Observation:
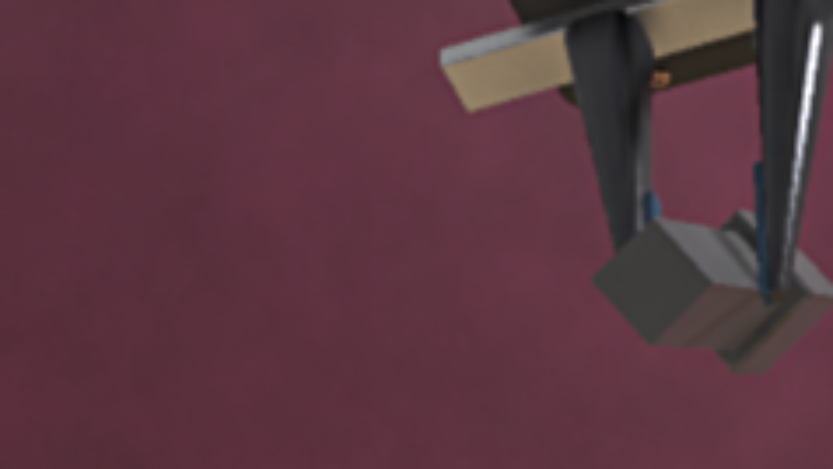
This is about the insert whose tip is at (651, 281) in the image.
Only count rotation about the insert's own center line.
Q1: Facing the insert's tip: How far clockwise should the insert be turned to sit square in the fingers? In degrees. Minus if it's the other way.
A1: +29
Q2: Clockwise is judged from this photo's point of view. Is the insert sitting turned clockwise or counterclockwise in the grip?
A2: Counterclockwise
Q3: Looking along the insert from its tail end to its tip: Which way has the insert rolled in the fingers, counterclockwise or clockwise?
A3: Clockwise
